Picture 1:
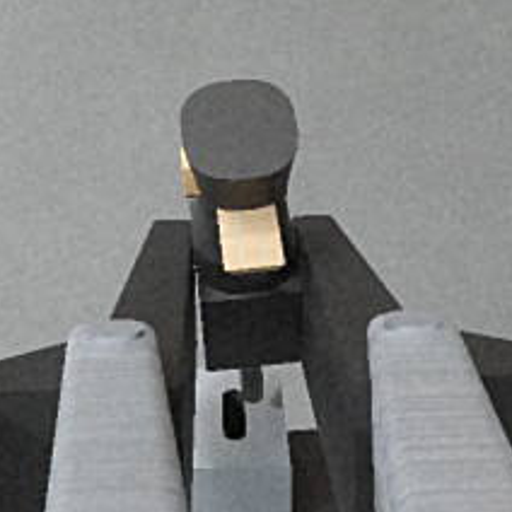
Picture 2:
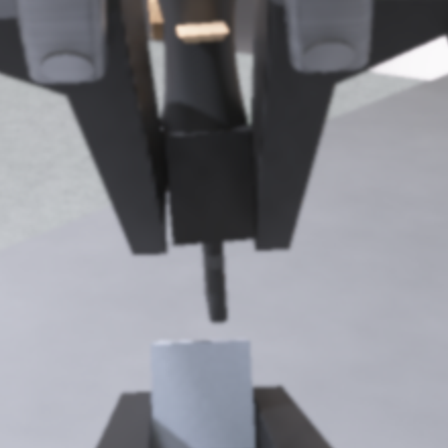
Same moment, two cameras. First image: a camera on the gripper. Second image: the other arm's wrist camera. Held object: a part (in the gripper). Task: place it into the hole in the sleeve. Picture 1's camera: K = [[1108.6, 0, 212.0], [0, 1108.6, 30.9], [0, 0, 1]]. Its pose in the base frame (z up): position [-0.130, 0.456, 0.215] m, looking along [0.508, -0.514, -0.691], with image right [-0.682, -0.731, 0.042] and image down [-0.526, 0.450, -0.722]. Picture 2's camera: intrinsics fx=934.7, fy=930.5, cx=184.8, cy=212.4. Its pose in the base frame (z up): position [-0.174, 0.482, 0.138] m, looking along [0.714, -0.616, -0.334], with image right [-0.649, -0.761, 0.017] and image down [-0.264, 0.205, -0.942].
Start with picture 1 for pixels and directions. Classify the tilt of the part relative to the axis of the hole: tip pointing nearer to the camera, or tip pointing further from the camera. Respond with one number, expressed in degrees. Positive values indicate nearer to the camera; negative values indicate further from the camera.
-27.3
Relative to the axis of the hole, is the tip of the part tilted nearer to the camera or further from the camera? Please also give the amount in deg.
27.3° further
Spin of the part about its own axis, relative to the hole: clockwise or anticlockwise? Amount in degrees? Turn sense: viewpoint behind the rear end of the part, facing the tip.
3.7° anticlockwise
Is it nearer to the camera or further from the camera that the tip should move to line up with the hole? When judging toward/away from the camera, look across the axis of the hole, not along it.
Nearer
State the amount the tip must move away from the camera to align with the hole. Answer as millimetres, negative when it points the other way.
-3.3
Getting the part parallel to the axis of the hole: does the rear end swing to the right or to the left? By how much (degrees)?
0.7° right
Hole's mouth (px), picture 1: (234, 413)
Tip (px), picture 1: (249, 368)
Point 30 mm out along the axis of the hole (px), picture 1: (227, 211)
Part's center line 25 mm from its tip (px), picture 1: (244, 264)
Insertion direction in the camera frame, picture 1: [0.03, 0.95, 0.30]
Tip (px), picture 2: (216, 308)
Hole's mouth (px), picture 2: (202, 341)
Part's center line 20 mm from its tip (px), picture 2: (208, 182)
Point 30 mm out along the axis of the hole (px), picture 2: (194, 140)
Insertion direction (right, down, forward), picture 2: [0.04, 0.99, -0.13]
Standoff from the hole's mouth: 4.7 mm
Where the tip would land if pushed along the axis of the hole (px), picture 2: (217, 340)
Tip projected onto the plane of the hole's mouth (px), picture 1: (249, 398)
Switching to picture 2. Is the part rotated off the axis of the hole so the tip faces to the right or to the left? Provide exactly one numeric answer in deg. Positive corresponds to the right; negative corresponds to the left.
1.5
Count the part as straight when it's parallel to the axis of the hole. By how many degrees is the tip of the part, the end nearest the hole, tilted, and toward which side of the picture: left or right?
1.5° to the right
